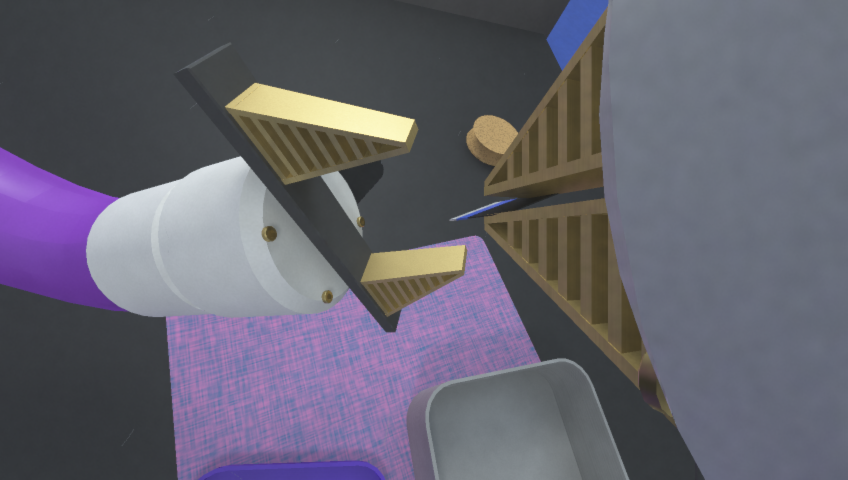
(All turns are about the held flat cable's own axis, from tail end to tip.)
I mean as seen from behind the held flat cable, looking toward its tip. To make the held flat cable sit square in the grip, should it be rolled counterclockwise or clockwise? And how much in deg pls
19.8 degrees clockwise

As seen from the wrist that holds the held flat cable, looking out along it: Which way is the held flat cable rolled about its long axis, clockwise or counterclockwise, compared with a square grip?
counterclockwise

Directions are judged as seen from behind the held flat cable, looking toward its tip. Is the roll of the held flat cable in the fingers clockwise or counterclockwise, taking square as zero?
counterclockwise
